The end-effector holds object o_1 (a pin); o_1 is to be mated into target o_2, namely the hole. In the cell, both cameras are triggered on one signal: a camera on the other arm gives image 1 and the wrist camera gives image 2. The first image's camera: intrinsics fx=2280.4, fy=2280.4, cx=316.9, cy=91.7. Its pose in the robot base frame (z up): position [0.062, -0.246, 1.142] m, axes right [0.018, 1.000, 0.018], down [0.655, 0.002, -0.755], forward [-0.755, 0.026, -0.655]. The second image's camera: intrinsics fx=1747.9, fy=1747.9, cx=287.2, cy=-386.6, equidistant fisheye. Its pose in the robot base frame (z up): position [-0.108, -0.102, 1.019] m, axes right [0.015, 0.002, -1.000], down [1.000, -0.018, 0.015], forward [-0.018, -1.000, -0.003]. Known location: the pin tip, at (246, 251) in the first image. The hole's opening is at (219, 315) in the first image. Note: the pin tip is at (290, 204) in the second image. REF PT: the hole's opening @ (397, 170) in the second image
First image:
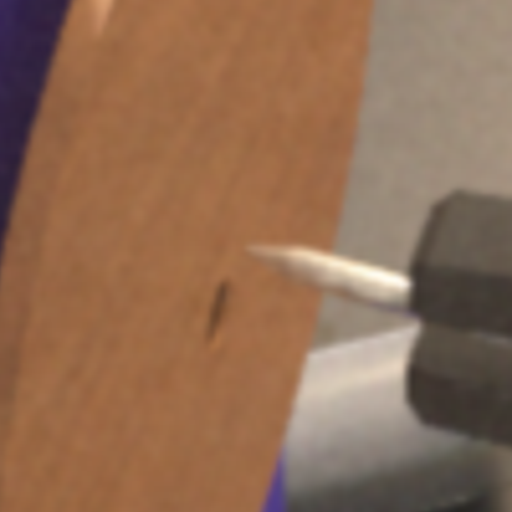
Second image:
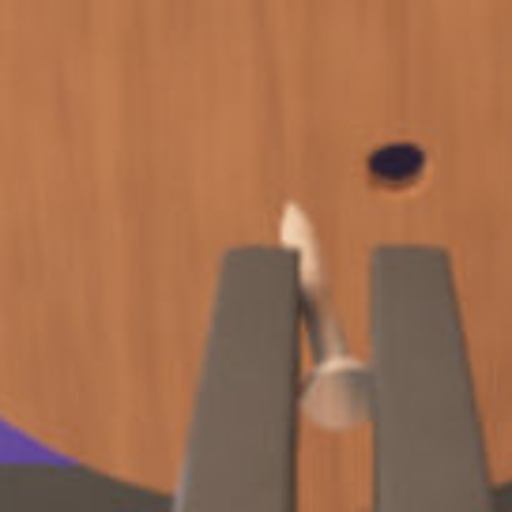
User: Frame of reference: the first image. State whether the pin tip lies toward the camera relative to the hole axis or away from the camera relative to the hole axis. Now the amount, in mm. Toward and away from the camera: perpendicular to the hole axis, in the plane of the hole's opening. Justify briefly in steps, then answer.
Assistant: The first image: leading end at (246, 251), hole at (219, 315)
The second image: leading end at (290, 204), hole at (397, 170)
Let g be the gap along the axis, d the offset away from the first image's camera, and s the offset downward in the first image
s ≈ -5.3 mm
In the first image it looks 0.9 mm out along the axis: 0.97 g + 0.23 d = 0.9
In the second image it looks -9.4 mm across the axis (right is positive): 0.8 d + 0.6 s = -9.4
Solving: g = 2.8 mm, d = -7.8 mm
Final answer: Toward, 7.8 mm
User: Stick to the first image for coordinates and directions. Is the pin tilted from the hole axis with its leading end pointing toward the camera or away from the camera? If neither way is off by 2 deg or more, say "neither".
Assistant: Toward
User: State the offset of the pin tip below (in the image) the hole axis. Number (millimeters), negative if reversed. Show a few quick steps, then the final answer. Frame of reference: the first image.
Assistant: Leading end at (246, 251), hole at (219, 315)
Gap along the axis ≈ 2.8 mm
Pushed straight in, it lands at (212, 243)
Its miss has a component of 68.4 px up in the image
Scale that way ≈ 12.99 px/mm
Offset = 68.4 / 12.99 = 5.3 mm
Final answer: -5.3
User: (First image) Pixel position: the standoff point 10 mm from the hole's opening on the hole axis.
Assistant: (340, 344)
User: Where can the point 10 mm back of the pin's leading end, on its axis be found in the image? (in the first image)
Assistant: (373, 288)
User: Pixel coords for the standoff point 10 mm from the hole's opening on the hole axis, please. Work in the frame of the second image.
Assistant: (405, 238)
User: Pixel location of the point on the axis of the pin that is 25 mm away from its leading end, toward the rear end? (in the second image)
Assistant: (338, 383)
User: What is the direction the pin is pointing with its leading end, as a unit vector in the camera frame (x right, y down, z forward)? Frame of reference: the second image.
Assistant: [-0.14, -0.24, 0.96]
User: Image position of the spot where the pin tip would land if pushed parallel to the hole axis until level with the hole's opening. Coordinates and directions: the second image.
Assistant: (290, 185)
